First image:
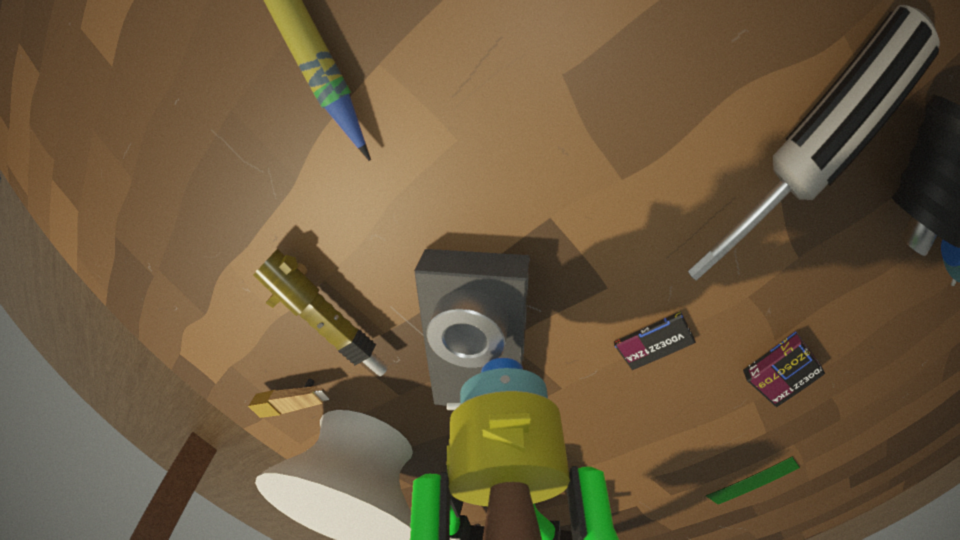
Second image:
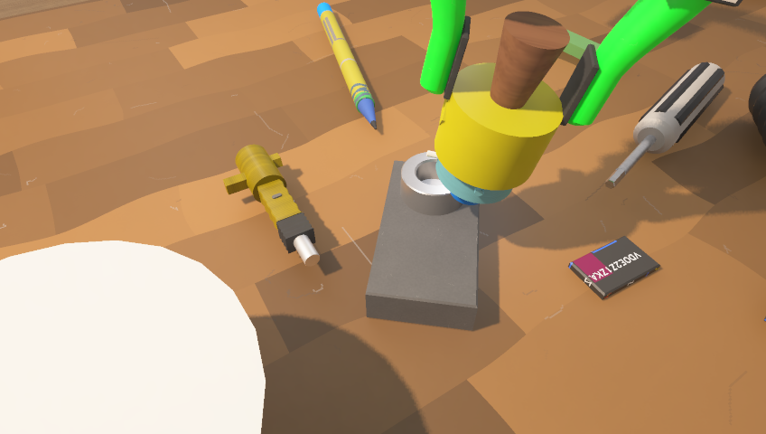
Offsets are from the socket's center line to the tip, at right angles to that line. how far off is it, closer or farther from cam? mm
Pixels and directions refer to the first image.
farther, 8.4 mm
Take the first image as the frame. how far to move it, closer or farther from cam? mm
closer, 8.4 mm
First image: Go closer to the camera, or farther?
Closer.
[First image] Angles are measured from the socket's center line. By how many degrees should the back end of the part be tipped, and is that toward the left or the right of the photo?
10°, toward the left.
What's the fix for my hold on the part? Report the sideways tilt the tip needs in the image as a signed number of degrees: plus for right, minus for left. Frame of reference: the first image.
10°
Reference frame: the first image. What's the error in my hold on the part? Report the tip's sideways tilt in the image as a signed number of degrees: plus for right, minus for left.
-10°
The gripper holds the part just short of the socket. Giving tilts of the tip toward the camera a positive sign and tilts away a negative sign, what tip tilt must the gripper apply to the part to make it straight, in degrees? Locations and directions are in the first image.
-4°
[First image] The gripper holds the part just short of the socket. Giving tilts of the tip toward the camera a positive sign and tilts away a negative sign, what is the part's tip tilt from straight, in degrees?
+4°
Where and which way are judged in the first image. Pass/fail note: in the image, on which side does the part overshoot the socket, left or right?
Right
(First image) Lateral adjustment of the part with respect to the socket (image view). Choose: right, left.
Left
